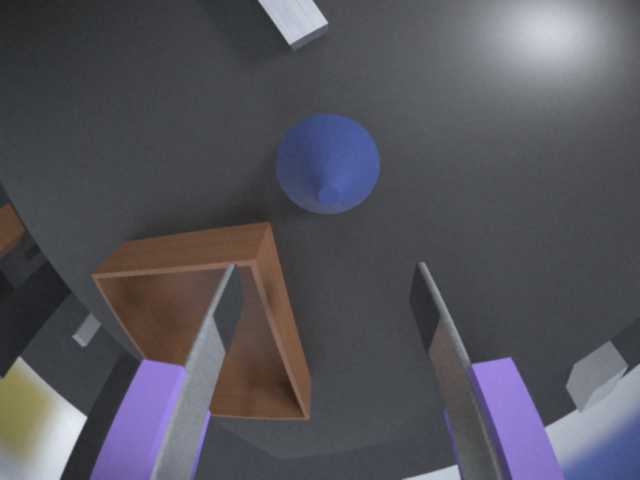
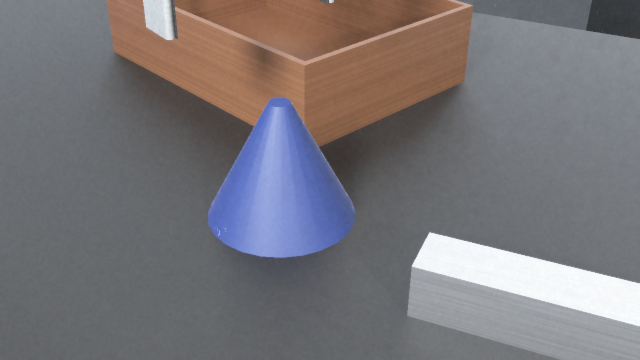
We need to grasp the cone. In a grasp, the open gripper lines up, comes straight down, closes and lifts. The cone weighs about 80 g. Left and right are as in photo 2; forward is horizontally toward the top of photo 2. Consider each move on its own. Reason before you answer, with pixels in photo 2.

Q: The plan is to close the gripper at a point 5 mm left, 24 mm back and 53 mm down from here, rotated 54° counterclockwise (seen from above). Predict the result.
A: Open fingertips: (241, 107) and (226, 189)
Their height above the table: 37 mm
Way in: clear.
The fingers overlap it by 11 mm from their tips.
They meet a corner or a slope.
That's too steep for friction to hold.
Answer: It slips out as the fingers close.

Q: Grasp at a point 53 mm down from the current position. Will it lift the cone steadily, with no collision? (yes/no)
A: Open fingertips: (177, 142) and (313, 100)
Their height above the table: 38 mm
Way in: clear.
Between the pads: nothing. They close 2 mm to the side of it.
Answer: no
